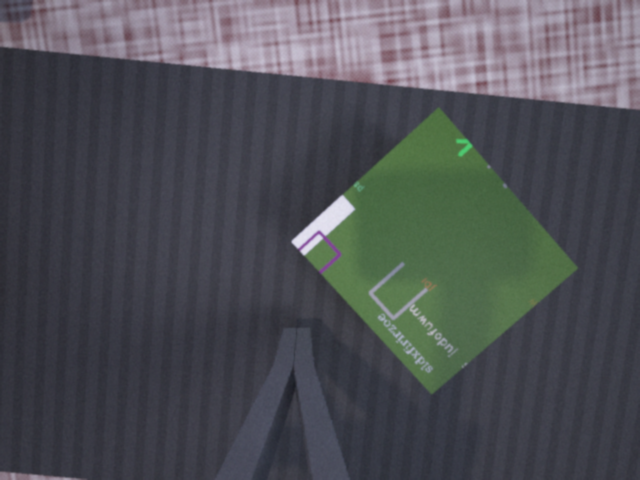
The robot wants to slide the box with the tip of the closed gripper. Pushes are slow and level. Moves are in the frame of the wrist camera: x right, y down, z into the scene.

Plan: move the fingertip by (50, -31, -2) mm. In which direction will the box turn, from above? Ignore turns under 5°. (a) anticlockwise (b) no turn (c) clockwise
a

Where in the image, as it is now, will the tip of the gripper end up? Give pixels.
(412, 270)

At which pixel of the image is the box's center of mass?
(414, 249)

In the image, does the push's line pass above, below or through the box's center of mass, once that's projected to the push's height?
Below it
